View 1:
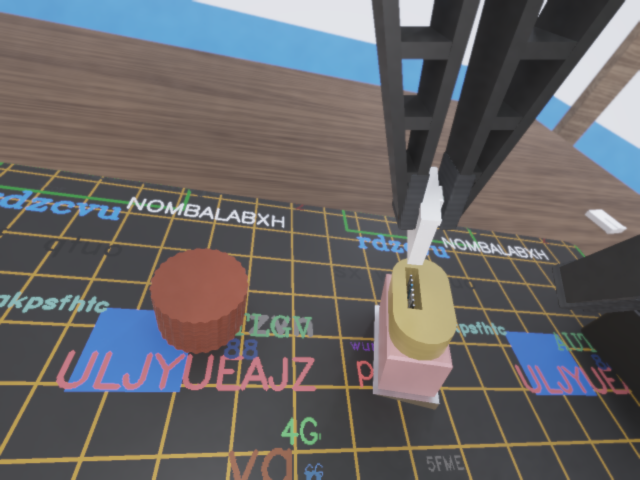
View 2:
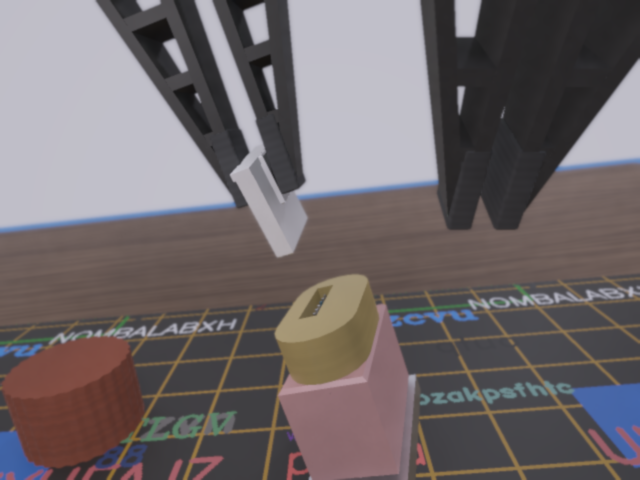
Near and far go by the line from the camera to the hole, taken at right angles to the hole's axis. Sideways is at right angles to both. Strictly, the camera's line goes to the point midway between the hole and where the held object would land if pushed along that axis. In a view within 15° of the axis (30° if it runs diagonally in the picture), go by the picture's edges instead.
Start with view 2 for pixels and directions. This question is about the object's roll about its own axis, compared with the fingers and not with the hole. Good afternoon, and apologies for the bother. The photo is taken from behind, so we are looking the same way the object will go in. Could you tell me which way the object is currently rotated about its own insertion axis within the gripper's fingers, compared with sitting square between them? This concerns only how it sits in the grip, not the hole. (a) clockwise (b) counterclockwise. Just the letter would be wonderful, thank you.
a
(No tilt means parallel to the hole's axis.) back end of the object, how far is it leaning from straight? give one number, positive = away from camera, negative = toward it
-11°
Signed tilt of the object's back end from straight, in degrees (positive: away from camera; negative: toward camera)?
-11°
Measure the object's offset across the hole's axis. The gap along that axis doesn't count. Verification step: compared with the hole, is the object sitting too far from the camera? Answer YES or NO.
YES
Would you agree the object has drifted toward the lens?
No
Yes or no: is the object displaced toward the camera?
No
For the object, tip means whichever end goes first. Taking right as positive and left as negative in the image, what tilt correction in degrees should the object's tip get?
-7°
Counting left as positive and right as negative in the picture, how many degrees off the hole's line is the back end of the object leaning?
7°
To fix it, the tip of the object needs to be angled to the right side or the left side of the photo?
It needs to be angled to the left side.
